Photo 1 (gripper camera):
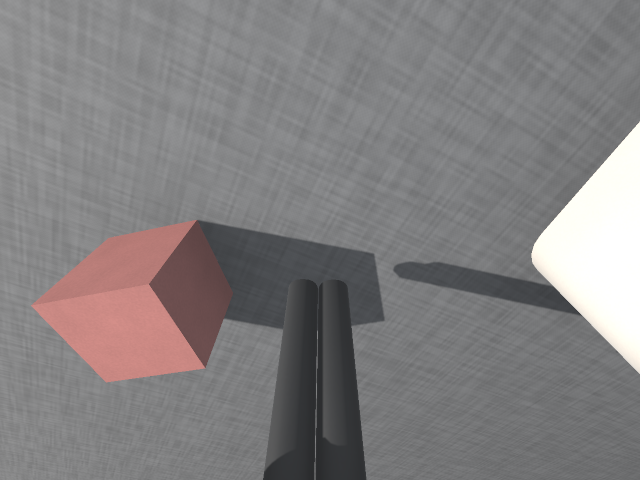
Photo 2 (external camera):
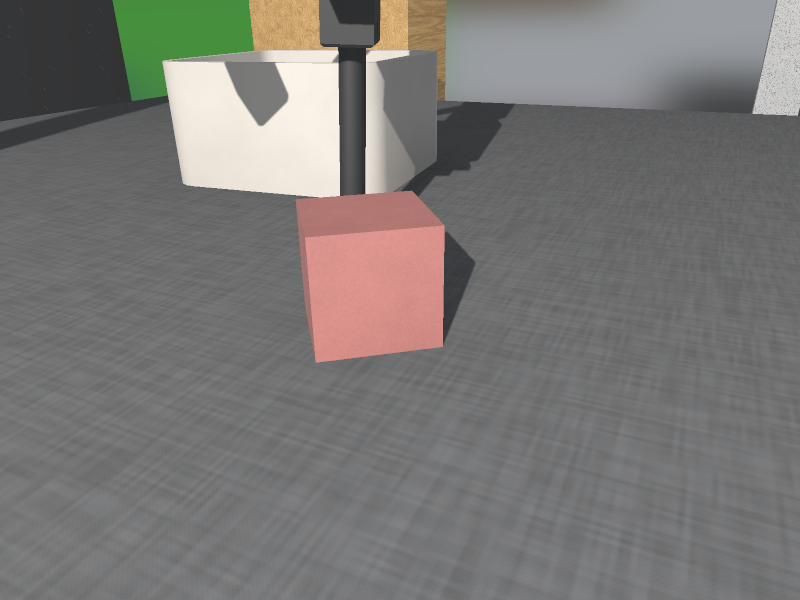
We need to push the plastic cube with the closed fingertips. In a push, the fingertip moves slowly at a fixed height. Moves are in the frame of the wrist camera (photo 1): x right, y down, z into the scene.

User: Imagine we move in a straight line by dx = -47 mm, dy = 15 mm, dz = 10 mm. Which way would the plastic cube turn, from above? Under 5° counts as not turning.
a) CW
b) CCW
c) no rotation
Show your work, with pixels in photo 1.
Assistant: The push goes from (318, 285) to (200, 320).
In photo 1, it goes mostly left.
The center of mass is at (153, 298). Projected to the push's height, it's at (149, 303).
The push's line passes below the center of mass.
Pushing left, below the center of mass, turns it clockwise.
Answer: a

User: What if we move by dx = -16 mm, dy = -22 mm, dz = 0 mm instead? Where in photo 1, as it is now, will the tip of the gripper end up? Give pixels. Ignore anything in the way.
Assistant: (274, 226)

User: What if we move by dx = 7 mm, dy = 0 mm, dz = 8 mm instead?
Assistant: (337, 282)
